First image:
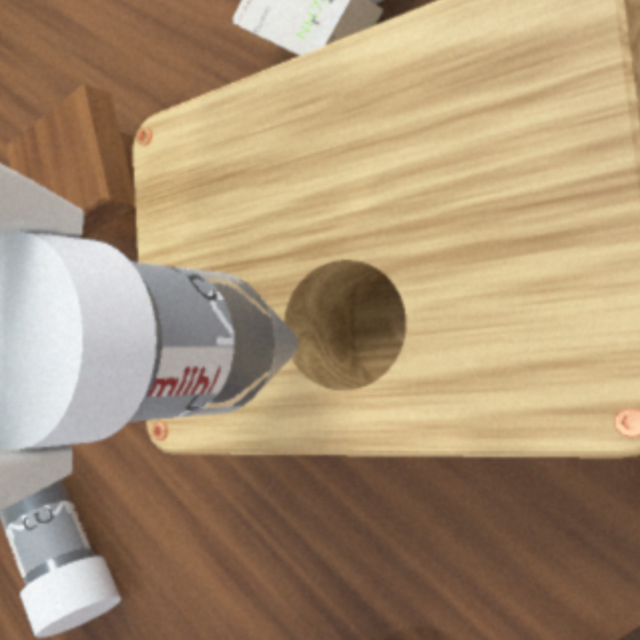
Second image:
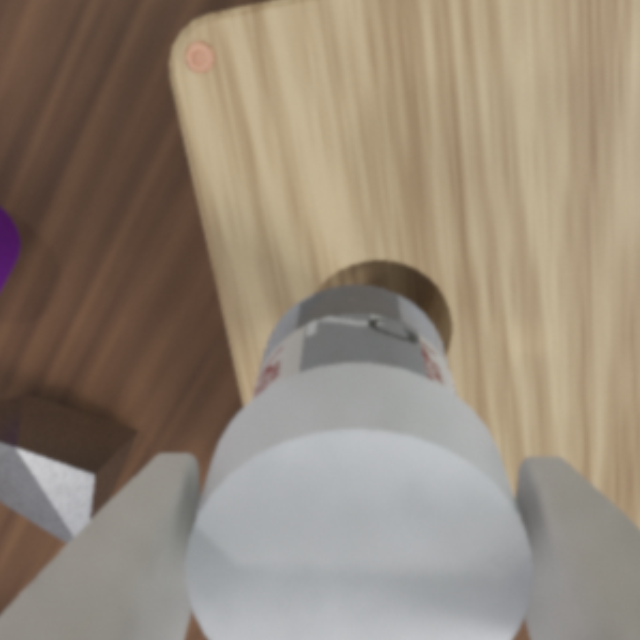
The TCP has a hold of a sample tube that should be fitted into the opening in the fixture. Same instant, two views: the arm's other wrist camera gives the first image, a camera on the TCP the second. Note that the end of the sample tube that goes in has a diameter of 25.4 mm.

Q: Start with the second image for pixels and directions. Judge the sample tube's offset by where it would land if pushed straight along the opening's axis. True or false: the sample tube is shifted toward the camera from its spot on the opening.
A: True
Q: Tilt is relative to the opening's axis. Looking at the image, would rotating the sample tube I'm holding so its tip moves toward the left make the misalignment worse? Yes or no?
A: No
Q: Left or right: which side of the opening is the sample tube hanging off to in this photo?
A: left
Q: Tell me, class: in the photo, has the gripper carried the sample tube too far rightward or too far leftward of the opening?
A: It has carried it too far leftward.
